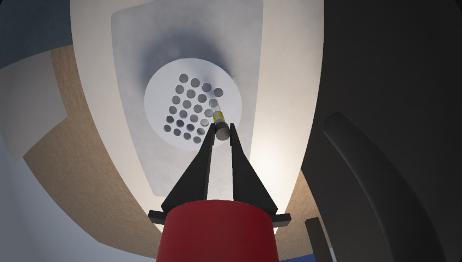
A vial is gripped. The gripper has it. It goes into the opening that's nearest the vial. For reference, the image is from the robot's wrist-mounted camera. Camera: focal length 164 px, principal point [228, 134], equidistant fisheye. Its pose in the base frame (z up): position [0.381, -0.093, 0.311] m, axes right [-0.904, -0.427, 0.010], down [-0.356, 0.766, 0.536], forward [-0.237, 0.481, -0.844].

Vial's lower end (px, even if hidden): [214, 102]
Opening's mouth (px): [213, 103]
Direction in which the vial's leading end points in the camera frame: [-0.19, -0.54, 0.82]
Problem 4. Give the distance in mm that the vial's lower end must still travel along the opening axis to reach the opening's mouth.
Hard to tell from this far: roughly 0 to 19 mm. A closer look would settle it.
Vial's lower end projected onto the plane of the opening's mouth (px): [214, 100]
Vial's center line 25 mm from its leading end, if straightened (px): [212, 108]
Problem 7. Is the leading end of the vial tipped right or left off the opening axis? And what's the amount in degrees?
10° left
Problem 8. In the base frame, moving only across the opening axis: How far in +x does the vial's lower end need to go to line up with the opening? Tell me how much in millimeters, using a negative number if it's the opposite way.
0.1
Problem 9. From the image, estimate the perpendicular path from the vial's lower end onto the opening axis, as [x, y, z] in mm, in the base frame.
[0.1, 4.5, 0.0]
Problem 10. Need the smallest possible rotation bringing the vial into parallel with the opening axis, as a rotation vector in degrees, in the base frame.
[-4, 9, 0]
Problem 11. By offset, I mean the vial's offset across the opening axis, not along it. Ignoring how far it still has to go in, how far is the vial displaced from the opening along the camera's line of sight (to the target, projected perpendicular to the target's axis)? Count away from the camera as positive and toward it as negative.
-4.4 mm
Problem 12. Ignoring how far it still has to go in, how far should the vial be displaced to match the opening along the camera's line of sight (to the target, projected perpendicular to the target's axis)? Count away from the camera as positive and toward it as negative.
+4.4 mm
